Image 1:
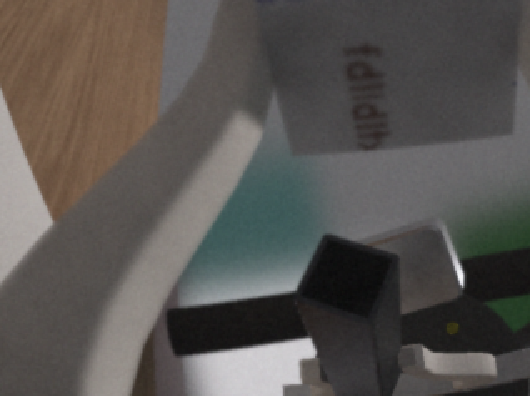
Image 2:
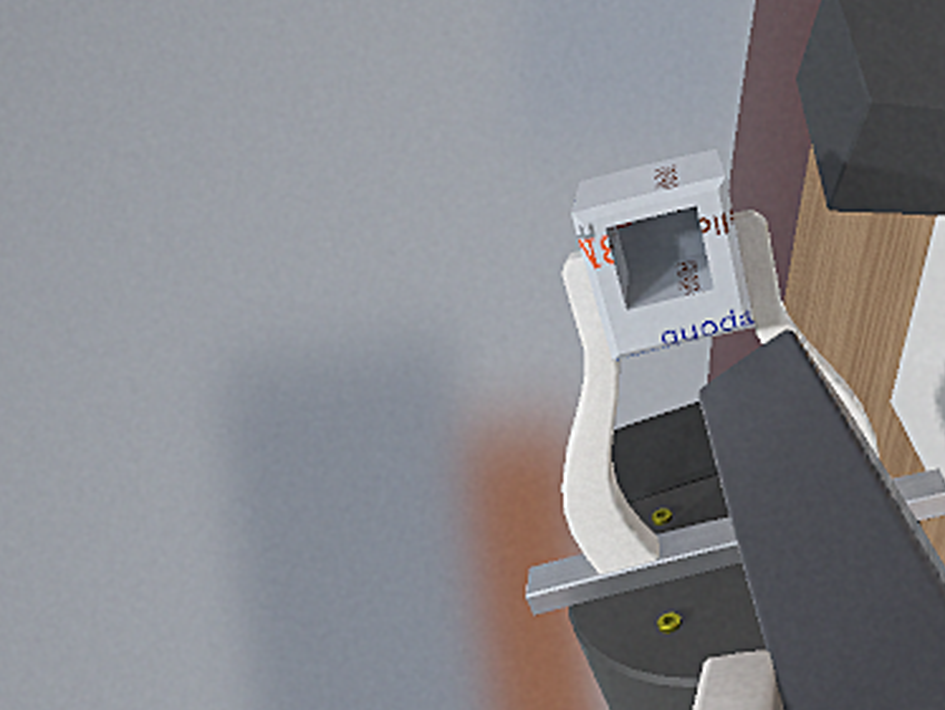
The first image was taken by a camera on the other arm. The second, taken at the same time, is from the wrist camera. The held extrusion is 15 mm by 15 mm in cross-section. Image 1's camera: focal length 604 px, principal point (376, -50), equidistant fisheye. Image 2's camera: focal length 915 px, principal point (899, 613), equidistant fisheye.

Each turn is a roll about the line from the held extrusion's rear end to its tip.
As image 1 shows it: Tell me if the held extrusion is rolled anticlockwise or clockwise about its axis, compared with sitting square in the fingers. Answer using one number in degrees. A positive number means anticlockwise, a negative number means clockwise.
-24

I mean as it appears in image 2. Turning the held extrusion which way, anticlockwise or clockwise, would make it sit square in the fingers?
Clockwise

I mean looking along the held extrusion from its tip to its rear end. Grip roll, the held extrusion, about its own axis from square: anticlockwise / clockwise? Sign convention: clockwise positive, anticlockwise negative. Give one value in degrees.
24
